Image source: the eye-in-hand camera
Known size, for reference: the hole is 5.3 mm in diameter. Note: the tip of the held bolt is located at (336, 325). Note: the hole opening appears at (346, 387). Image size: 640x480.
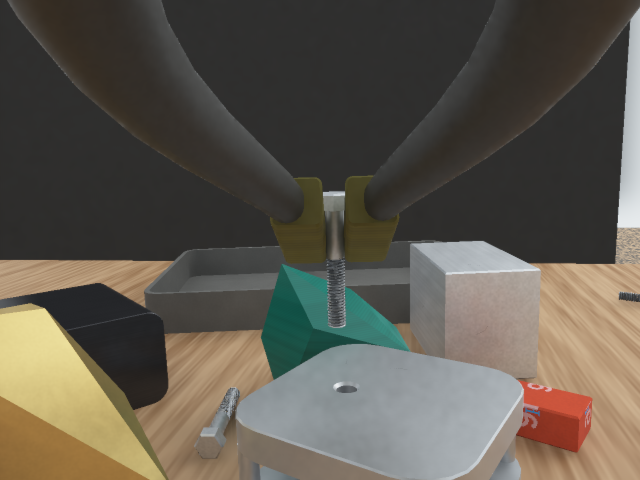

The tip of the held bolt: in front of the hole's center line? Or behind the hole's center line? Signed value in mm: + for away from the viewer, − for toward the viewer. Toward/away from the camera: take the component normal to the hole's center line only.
11

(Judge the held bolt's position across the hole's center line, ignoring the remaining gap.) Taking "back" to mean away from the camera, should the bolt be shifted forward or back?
forward

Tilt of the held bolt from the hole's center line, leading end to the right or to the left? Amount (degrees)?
0°
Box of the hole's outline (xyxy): [336, 382, 357, 391]
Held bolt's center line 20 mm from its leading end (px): (335, 252)
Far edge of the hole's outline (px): (346, 382)
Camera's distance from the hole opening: 14.5 cm
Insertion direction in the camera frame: [0.03, 0.98, 0.17]
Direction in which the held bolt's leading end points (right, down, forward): [0.03, 0.98, 0.17]
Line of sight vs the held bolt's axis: 71°
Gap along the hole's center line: 13 mm
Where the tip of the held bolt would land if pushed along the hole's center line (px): (338, 369)
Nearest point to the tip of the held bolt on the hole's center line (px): (345, 339)
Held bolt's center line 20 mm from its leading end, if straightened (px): (335, 252)
